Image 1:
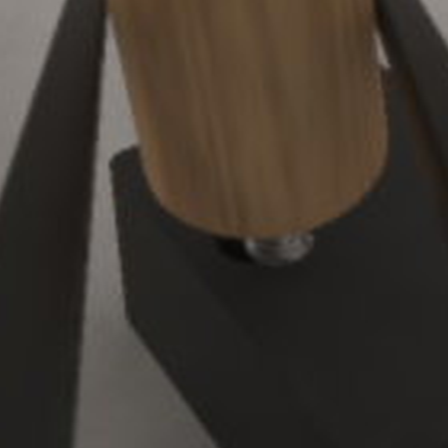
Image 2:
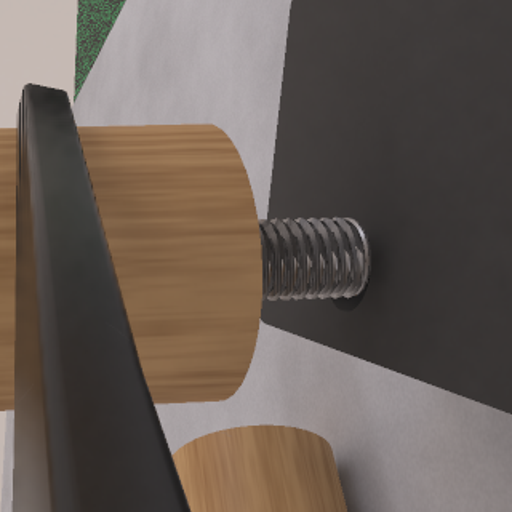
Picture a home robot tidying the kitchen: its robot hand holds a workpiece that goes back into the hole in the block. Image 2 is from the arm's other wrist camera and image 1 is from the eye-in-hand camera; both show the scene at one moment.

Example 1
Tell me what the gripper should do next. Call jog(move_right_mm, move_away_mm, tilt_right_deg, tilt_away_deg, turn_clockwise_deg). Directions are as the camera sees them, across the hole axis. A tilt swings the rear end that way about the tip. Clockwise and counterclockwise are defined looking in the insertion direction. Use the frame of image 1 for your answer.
jog(-4.0, 3.5, 5, 5, 0)
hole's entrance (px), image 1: (251, 234)
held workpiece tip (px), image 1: (279, 239)
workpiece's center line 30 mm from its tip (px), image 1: (253, 78)
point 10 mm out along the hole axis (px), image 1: (249, 181)
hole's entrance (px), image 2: (348, 267)
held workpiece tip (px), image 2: (352, 257)
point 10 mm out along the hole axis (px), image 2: (273, 260)
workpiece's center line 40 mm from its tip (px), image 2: (28, 267)
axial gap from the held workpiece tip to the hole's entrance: 2.3 mm
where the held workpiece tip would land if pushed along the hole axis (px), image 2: (369, 258)
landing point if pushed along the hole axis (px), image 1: (280, 251)
